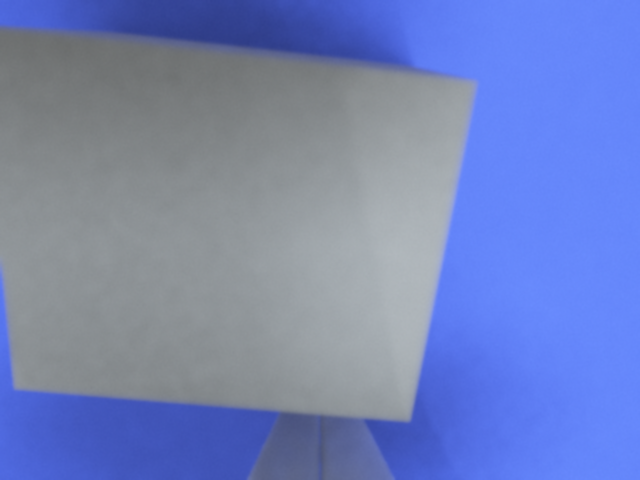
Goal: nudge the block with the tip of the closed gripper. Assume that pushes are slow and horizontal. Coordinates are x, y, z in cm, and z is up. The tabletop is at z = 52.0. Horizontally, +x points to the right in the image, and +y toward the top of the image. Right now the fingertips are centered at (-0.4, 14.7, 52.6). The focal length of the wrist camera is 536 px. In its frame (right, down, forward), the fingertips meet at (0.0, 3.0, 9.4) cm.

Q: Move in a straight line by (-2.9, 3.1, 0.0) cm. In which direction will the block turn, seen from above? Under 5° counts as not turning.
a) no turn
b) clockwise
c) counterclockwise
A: b
